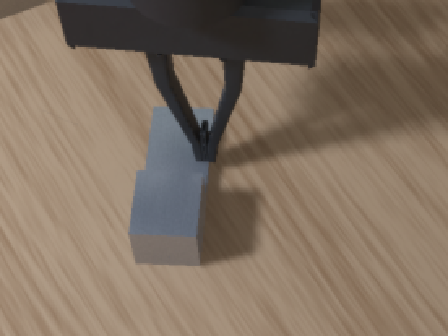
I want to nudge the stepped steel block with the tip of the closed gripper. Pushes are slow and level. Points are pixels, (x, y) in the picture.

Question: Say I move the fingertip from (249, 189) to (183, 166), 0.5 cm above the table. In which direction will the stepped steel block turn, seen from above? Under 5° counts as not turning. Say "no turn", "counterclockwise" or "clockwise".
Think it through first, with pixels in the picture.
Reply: In the picture, it goes mostly left.
The center of mass is at (171, 199). Projected to the push's height, it's at (173, 207).
The push's line passes above the center of mass.
Pushing left, above the center of mass, turns it counterclockwise.
Answer: counterclockwise
